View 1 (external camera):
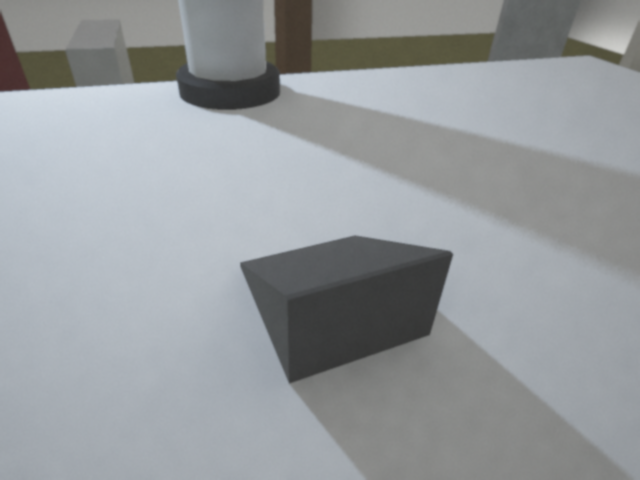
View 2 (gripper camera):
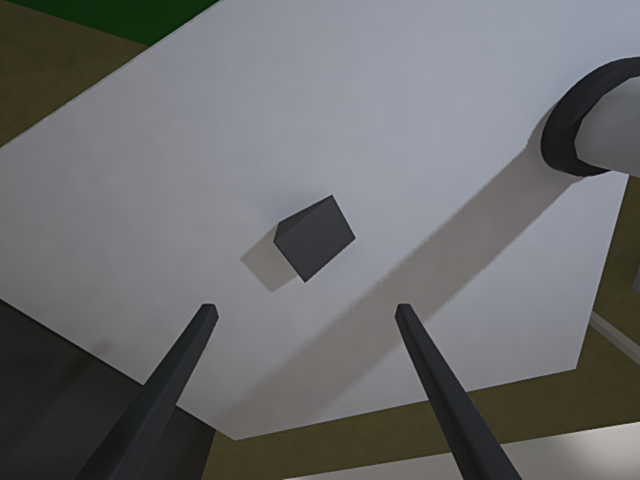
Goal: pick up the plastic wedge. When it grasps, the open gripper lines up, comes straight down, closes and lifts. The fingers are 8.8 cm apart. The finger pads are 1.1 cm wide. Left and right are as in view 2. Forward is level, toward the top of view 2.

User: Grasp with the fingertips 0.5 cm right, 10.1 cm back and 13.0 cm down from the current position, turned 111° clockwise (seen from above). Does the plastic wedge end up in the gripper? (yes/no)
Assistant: no
